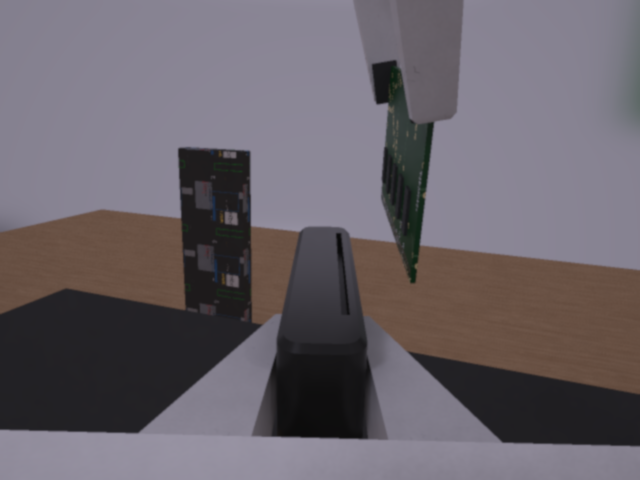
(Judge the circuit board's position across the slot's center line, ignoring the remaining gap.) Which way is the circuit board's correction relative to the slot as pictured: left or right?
Left
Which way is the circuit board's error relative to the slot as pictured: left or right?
Right
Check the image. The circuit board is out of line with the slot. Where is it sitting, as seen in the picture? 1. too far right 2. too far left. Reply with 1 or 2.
1
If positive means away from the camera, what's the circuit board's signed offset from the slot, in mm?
+17 mm
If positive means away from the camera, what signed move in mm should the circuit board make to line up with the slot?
-17 mm
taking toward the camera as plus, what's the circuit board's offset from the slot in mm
-17 mm
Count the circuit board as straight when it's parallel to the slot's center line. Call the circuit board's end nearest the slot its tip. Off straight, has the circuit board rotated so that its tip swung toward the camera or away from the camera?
Away from the camera
